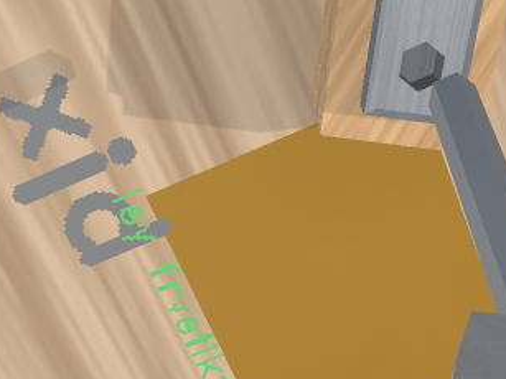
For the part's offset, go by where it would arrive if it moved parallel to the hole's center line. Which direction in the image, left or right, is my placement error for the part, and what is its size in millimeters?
Right, 2 mm

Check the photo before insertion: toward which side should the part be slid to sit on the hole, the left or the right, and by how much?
The left, 2 mm

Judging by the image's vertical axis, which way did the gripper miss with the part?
Down

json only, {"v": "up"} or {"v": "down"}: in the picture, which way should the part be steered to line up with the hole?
{"v": "up"}

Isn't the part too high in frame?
No

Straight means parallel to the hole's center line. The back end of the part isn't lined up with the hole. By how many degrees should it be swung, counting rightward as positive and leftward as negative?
-3°

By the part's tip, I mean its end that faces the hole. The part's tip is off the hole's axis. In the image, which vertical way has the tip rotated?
Up

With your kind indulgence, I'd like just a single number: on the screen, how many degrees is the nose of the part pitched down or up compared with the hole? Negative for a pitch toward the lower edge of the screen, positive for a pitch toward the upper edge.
+19°

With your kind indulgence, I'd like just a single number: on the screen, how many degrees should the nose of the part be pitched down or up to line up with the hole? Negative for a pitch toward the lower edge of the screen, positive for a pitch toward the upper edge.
-19°
